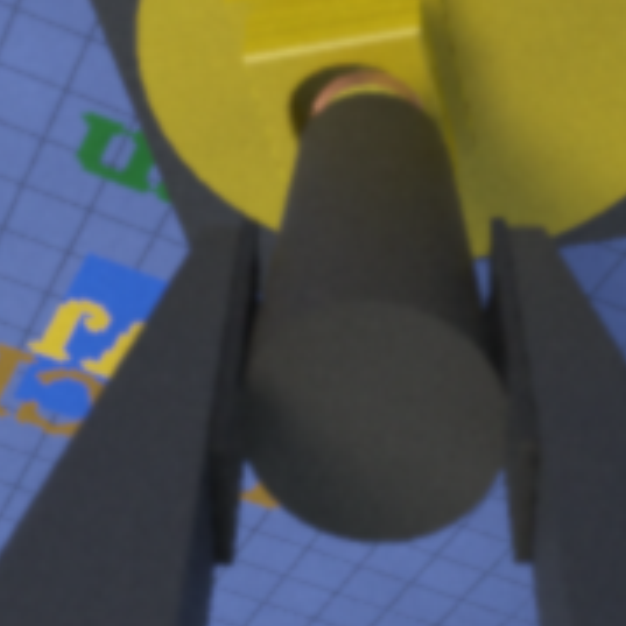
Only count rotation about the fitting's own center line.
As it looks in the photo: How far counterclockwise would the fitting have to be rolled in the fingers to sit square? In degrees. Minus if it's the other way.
-15
